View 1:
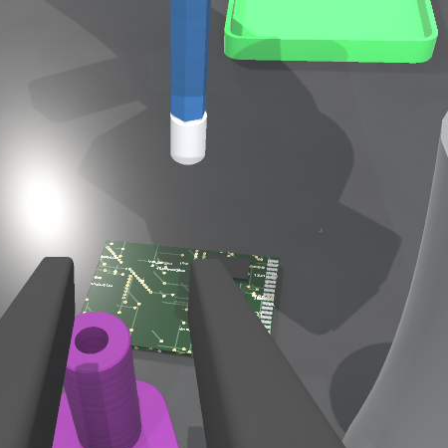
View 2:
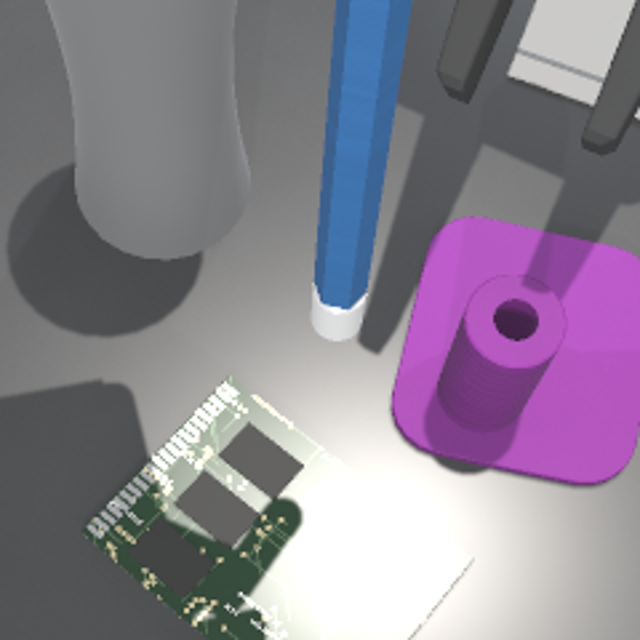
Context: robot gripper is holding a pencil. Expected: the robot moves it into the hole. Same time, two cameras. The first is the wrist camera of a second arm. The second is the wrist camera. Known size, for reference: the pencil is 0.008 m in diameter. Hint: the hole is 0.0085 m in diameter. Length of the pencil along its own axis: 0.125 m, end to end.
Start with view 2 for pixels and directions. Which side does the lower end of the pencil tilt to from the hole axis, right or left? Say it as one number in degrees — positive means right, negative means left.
1
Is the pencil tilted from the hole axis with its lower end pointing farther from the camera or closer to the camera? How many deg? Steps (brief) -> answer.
Lower end at (336, 320)
50 mm back along its center line: (354, 159)
If it were straight, that would be at (358, 175)
The difference has a component of 13.5 px farther from the camera
At about 7.1 px/mm, that's 13.5 / 7.1 = 1.9 mm
Its upper end leans asin(1.9 / 50) = 2° that way, so its lower end points closer to the camera
Final answer: 2° closer
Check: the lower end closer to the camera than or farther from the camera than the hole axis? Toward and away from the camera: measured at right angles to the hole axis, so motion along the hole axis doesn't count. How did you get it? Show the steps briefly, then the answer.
View 2: lower end at (336, 320), hole at (516, 319)
View 1: lower end at (187, 156), hole at (91, 340)
Let g be the gap along the axis, d the offset away from view 2's camera, and s the offset to the right in view 2
s ≈ -28.8 mm
In view 2 it looks -12.1 mm out along the axis: 0.4 g + 0.91 d + 0.13 s = -12.1
In view 1 it looks 37.4 mm out along the axis: 0.62 g - 0.78 d + 0.05 s = 37.4
Solving: g = 32.9 mm, d = -23.6 mm
Final answer: closer
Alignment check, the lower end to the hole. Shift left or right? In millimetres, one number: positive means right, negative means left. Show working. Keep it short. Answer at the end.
Lower end at (336, 320), hole at (516, 319)
Gap along the axis ≈ 32.8 mm
Pushed straight in, it lands at (326, 385)
Its miss has a component of 159.5 px left
Scale that way ≈ 5.55 px/mm
Offset = 159.5 / 5.55 = 28.7 mm
Final answer: 28.7
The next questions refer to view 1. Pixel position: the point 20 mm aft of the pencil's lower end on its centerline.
(189, 80)
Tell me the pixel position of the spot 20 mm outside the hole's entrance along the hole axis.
(80, 285)
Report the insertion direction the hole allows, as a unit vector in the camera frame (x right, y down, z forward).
[0.07, 0.65, 0.76]
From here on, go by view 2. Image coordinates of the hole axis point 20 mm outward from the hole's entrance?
(536, 278)
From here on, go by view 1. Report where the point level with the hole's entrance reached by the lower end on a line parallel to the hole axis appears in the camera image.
(189, 255)
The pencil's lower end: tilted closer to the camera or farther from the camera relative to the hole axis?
farther
